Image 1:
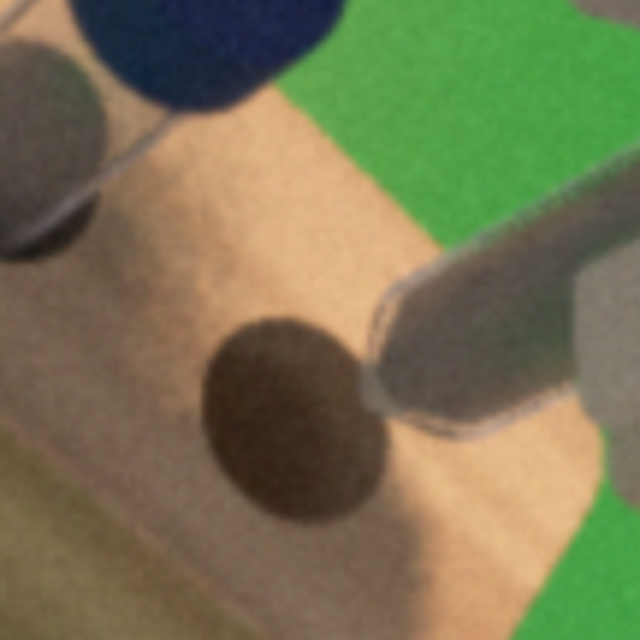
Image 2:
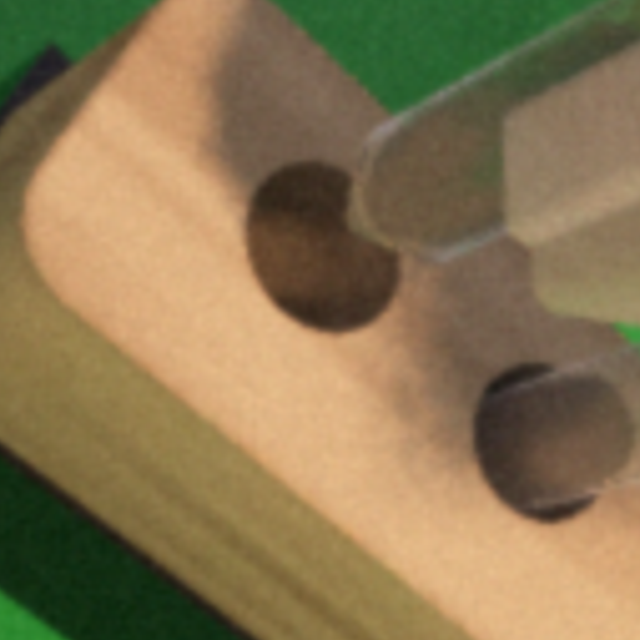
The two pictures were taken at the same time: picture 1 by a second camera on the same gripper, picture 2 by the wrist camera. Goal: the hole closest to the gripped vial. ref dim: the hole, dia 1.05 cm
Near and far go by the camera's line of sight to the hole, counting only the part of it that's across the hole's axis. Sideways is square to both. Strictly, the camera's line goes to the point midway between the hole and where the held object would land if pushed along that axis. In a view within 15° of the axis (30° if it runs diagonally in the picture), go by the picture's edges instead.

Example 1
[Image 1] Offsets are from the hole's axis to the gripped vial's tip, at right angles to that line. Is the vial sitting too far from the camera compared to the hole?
Yes
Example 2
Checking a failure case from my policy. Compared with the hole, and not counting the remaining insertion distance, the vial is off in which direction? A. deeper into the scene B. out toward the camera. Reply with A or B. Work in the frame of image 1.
A
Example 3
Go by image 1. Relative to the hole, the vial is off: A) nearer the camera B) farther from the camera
B
